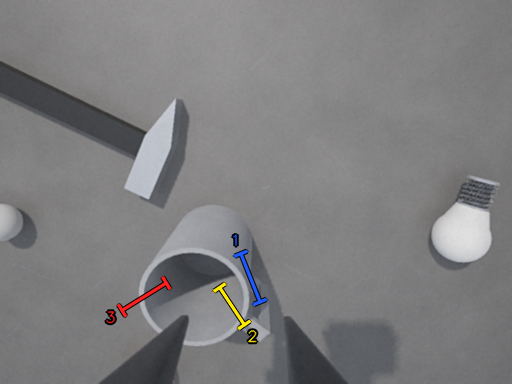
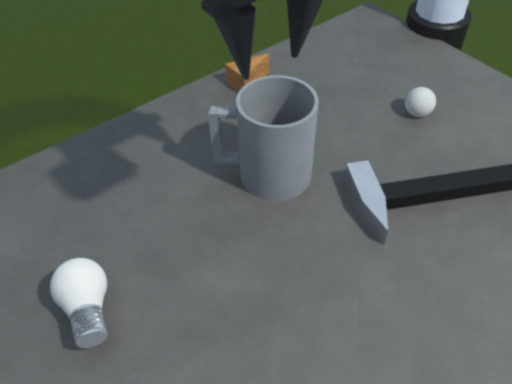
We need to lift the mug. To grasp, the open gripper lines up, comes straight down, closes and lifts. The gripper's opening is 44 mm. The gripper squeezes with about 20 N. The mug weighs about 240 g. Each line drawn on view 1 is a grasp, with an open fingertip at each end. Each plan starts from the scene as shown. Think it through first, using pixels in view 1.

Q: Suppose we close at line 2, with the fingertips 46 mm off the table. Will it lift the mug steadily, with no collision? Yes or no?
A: Open fingertips: (219, 287) and (244, 324)
Way in: clear.
The fingers overlap it by 56 mm from their tips.
Width at the pads: 4 mm
Once gripped, the pads press on it head-on.
Weight: about 240 g
Center of mass: (212, 265), 32 mm horizontally from the middle of where it's gripped
The pads can hold that.
Answer: Yes

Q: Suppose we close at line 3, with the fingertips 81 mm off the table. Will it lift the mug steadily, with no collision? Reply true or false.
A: Open fingertips: (122, 310) and (166, 283)
Way in: clear.
The fingers overlap it by 21 mm from their tips.
Width at the pads: 7 mm
Once gripped, the pads press on it head-on.
Weight: about 240 g
Center of mass: (212, 265), 41 mm horizontally from the middle of where it's gripped
The pads can hold that.
Answer: true
